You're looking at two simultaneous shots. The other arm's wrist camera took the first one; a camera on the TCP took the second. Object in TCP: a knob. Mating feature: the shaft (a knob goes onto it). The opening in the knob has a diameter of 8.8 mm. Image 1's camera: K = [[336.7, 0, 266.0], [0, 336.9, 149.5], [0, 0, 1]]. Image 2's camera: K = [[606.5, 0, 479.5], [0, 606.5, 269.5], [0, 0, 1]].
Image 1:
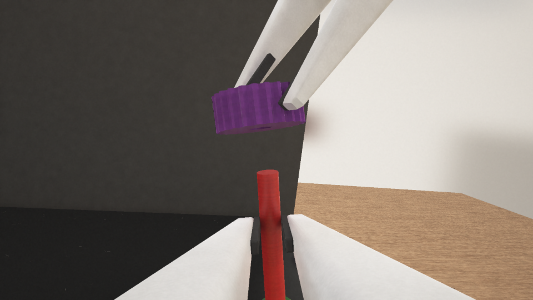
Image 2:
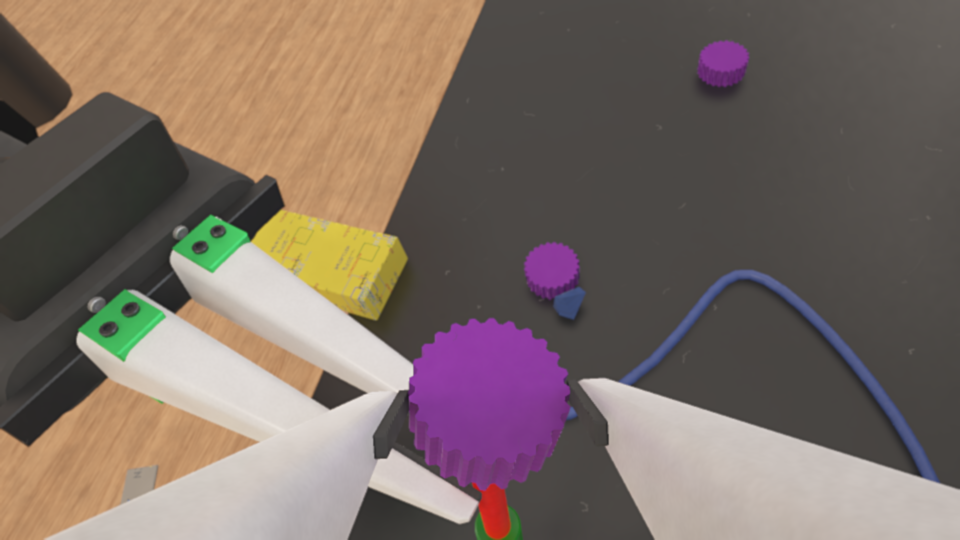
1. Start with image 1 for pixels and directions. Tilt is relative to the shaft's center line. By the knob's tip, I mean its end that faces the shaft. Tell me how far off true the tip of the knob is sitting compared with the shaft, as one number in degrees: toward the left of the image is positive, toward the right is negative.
-3.8°
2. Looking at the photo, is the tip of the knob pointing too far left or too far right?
It's pointing too far right.
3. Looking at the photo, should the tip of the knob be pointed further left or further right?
It should be pointed further left.
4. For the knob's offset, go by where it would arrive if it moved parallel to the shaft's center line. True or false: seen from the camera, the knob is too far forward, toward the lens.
False
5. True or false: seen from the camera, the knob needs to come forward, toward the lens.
True
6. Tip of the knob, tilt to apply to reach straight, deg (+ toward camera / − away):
-10.1°
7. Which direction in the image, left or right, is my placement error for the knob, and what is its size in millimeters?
Left, 1.4 mm
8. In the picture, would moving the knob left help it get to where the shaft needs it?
No
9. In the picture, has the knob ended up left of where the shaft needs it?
Yes
